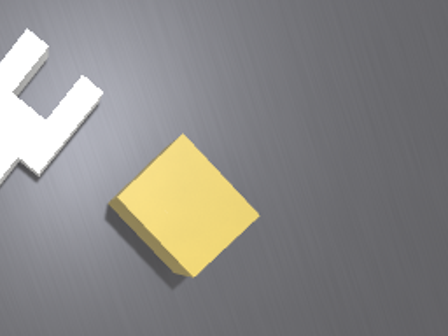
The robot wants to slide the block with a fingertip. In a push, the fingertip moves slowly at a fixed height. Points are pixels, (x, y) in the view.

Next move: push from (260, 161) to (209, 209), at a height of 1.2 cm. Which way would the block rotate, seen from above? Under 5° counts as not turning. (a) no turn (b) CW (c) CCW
b
